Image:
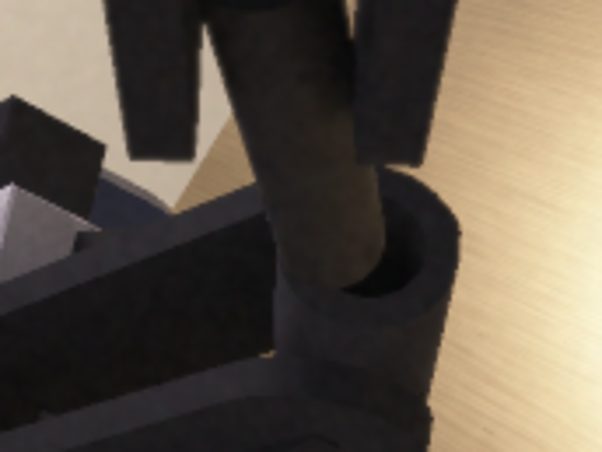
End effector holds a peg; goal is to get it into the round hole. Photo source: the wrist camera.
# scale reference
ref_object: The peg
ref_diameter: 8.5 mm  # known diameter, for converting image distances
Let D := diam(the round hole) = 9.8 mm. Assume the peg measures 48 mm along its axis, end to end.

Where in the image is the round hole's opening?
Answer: (368, 245)

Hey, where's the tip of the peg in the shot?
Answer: (331, 237)

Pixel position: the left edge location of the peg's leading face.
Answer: (277, 234)

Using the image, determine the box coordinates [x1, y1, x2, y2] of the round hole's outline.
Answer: [311, 194, 426, 297]

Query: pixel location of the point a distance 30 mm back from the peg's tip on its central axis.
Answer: (291, 77)

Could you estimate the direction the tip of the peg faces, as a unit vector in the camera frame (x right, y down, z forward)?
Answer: [0.14, 0.32, 0.94]

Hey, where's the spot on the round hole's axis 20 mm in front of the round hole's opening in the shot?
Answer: (383, 125)

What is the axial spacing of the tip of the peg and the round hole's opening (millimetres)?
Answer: 10.3 mm

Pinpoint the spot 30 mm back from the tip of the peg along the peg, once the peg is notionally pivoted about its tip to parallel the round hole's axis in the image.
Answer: (348, 26)

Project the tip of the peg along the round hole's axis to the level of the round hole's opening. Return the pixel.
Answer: (326, 293)

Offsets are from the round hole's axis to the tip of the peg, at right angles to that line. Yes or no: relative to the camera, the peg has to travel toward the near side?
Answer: No

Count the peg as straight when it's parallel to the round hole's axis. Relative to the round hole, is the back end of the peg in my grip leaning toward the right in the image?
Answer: No

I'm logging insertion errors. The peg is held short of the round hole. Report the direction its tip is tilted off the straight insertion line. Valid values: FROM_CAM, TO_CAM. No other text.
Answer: FROM_CAM

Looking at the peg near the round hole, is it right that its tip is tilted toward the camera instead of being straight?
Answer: No
